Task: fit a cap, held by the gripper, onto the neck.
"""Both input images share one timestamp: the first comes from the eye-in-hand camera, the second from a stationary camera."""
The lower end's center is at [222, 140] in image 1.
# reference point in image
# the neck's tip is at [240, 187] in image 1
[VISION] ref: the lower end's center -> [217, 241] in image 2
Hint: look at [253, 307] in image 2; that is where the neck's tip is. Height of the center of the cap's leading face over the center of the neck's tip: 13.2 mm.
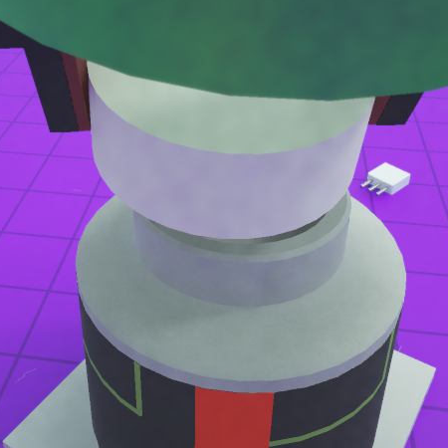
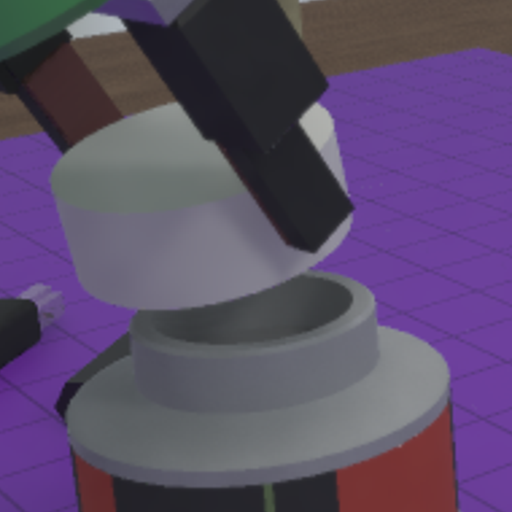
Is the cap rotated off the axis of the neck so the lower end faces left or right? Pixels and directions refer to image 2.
right
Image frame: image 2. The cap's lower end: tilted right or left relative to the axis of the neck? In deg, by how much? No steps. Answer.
right, 7°
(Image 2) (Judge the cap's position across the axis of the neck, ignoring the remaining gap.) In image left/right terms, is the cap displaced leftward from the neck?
Yes
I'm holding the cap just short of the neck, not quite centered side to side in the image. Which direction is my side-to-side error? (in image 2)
Leftward.
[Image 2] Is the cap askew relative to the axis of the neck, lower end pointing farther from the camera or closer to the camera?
farther
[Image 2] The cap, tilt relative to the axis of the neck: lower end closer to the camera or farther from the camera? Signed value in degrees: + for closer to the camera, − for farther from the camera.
-8
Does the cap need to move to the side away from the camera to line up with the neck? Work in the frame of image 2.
No
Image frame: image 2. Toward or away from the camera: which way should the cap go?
Toward the camera
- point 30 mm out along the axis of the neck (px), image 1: [246, 53]
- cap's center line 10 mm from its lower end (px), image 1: [227, 99]
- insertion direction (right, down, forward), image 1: [0.01, 0.87, 0.49]
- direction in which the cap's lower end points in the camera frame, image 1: [-0.03, 0.77, 0.64]
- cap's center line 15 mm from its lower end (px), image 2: [198, 168]
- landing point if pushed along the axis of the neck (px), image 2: [224, 308]
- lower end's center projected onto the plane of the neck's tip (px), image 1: [221, 196]
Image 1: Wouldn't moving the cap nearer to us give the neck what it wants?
No
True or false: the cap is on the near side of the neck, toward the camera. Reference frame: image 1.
True
